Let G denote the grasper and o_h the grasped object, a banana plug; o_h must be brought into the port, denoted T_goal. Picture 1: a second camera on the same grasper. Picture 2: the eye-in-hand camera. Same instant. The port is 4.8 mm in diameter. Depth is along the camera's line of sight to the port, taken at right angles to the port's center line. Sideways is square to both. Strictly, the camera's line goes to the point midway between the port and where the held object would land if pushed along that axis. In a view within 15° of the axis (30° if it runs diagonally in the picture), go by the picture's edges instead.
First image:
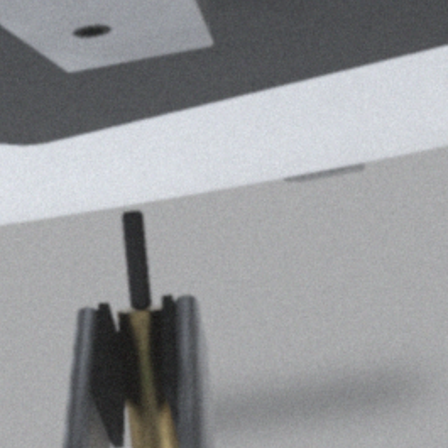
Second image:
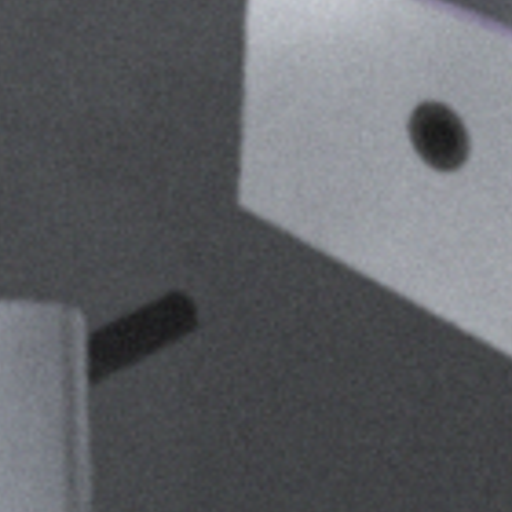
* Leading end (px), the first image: (132, 211)
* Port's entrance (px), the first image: (92, 31)
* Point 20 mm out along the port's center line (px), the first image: (104, 133)
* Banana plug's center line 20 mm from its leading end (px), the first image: (142, 319)
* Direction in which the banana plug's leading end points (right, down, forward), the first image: [-0.10, -0.98, 0.18]
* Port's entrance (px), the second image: (438, 136)
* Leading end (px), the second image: (187, 309)
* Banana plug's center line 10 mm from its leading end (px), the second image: (99, 354)
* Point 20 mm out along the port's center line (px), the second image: (306, 211)
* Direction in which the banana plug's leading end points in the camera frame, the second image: [0.78, -0.31, 0.54]
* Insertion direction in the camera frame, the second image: [0.78, -0.35, 0.52]
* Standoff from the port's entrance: 3.5 cm
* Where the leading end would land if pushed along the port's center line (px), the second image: (436, 165)
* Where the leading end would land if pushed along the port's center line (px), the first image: (107, 28)

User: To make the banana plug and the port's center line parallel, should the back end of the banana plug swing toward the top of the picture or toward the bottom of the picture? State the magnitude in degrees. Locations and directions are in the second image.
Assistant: Down, 2°

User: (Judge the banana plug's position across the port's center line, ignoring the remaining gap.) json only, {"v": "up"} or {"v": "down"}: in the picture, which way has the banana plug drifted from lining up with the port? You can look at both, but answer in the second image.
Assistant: {"v": "down"}

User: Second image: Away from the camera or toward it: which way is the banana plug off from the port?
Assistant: away

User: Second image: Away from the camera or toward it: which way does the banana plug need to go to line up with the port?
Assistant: toward
